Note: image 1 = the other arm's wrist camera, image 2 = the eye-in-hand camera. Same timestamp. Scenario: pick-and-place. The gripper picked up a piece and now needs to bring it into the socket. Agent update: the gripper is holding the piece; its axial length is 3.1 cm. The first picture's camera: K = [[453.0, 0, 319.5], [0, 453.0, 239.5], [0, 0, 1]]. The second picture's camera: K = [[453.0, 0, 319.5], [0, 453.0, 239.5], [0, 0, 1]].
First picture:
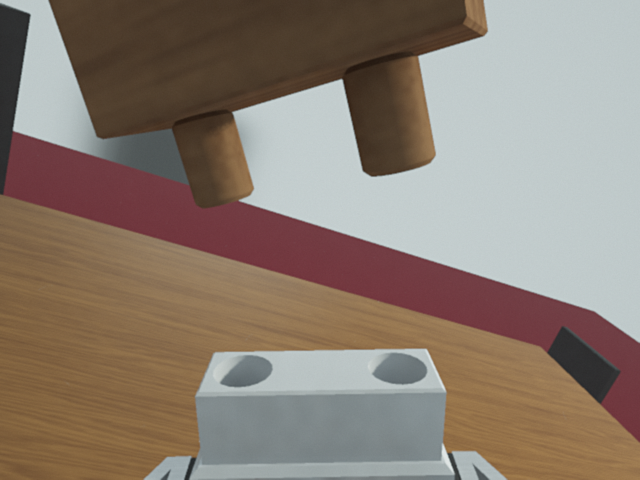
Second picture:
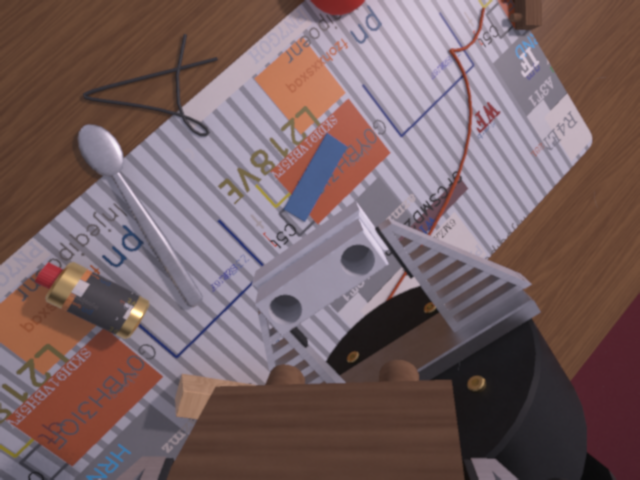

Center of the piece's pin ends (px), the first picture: [304, 186]
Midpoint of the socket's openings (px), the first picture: [320, 368]
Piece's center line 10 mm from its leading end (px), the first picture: [281, 97]
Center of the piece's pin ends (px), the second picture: [341, 375]
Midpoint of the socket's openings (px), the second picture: [321, 285]
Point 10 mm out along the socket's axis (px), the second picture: [322, 303]
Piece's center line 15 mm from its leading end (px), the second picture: [330, 434]
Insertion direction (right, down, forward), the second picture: [-0.03, -0.31, 0.95]
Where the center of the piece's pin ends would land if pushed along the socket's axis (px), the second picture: [333, 310]
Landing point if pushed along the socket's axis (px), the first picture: [309, 400]

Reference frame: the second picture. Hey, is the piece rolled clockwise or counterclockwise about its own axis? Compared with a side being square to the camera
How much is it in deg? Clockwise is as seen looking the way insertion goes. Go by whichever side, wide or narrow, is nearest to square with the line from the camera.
18 degrees counterclockwise

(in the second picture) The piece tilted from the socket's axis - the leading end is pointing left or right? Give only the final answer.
Right

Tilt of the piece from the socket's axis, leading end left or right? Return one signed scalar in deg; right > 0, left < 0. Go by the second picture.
12

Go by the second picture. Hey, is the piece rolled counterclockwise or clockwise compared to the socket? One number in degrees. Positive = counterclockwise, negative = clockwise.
-26

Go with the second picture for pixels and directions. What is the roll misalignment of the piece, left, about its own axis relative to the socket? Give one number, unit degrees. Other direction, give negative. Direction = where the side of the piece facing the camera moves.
-26

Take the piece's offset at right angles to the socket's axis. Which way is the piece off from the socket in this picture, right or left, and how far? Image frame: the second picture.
Right, 2.5 mm

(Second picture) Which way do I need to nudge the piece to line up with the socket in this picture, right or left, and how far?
Left, 2.5 mm

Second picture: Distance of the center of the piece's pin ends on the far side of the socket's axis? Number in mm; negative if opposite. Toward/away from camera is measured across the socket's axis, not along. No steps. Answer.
7.3

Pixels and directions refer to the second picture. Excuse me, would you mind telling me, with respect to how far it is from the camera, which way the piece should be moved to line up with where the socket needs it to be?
Nearer the camera

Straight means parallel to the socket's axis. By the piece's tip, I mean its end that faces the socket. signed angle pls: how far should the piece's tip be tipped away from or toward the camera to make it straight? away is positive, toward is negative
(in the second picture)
+5°

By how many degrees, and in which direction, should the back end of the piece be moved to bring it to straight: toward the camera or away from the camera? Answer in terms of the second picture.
5°, toward the camera
